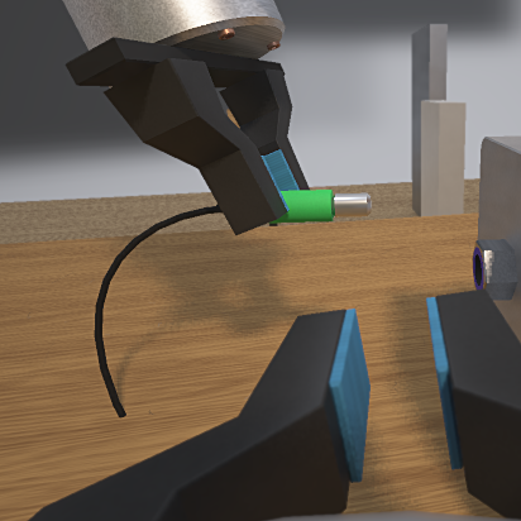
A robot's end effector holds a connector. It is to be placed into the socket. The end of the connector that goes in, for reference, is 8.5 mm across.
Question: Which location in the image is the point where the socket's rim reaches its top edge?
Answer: (477, 254)

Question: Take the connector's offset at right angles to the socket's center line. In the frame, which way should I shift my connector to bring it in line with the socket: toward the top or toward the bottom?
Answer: bottom

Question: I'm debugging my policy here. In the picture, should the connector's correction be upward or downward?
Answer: Downward

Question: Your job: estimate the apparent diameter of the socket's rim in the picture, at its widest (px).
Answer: 32 px

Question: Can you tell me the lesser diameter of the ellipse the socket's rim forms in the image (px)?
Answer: 7 px

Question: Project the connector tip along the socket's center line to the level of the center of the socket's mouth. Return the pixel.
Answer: (455, 202)

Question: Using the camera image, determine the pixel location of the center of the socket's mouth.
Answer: (478, 269)

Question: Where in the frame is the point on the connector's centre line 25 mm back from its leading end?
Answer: (301, 206)

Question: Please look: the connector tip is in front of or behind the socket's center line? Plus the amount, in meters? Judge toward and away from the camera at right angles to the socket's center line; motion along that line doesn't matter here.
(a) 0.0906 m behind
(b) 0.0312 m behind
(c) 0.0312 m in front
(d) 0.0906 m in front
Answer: b

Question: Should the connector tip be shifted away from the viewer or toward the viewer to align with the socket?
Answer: Toward

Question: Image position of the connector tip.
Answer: (370, 204)

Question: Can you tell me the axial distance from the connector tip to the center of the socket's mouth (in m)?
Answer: 0.0313 m
